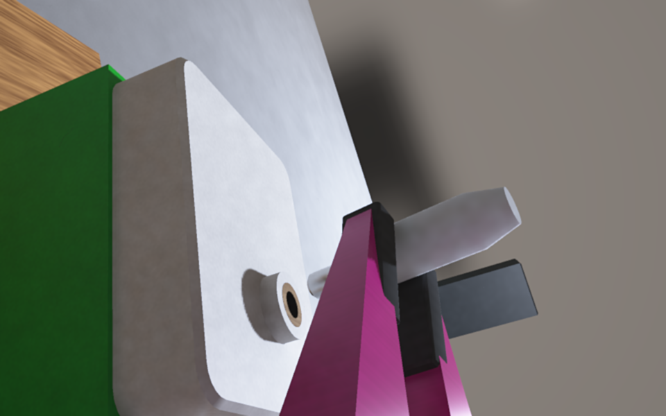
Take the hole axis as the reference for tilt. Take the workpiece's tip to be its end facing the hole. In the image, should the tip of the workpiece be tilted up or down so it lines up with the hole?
up

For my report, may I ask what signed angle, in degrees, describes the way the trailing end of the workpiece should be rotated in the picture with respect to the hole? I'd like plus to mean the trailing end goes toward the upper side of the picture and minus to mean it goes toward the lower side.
-5°

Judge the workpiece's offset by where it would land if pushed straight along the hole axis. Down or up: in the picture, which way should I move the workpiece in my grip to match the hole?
down

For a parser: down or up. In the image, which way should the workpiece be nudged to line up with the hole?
down

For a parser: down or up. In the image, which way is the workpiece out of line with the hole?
up

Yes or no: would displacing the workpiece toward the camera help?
No

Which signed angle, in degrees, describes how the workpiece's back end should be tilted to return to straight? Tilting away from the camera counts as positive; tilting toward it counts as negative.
+11°

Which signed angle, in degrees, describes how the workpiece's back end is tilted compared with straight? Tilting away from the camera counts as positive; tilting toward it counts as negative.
-11°

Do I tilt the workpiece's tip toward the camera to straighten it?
Yes.
